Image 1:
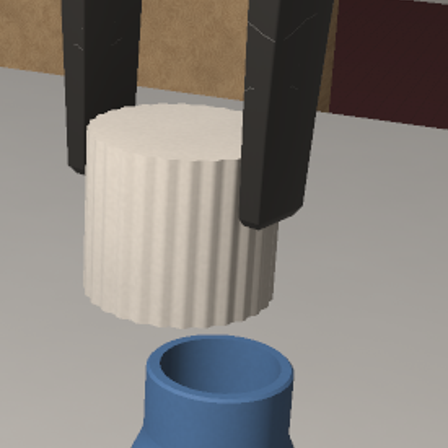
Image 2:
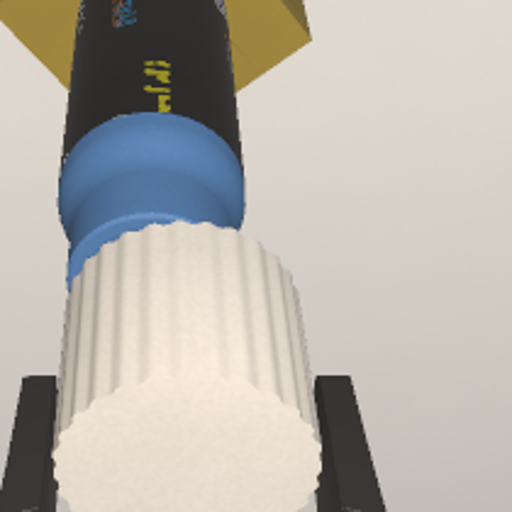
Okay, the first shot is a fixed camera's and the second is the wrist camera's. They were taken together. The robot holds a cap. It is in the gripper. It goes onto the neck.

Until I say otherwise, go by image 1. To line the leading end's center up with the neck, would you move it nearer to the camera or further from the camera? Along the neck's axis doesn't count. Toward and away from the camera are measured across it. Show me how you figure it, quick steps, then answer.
Image 1: leading end at (178, 288), neck at (220, 365)
Image 2: leading end at (182, 315), neck at (151, 284)
Let g be the gap along the axis, d the offset away from image 1's camera, and s the offset to the right in image 1
s ≈ -7.7 mm
In image 1 it looks 12.0 mm out along the axis: 0.89 g + 0.45 d + 0.01 s = 12.0
In image 2 it looks 4.1 mm across the axis (right is positive): 0.6 d - 0.8 s = 4.1
Solving: g = 15.3 mm, d = -3.4 mm
=> further
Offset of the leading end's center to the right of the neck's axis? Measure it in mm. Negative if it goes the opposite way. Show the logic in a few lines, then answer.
Leading end at (178, 288), neck at (220, 365)
Gap along the axis ≈ 15.2 mm
Pushed straight on, it lands at (174, 371)
Its miss has a component of 45.9 px to the left
Scale that way ≈ 5.93 px/mm
Offset = 45.9 / 5.93 = 7.7 mm
=> -7.7
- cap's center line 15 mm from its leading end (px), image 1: (182, 201)
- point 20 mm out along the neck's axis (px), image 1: (227, 255)
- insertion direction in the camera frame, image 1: [-0.06, 0.94, 0.35]
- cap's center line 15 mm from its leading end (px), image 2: (184, 396)
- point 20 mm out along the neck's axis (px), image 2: (150, 379)
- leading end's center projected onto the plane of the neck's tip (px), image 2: (180, 244)
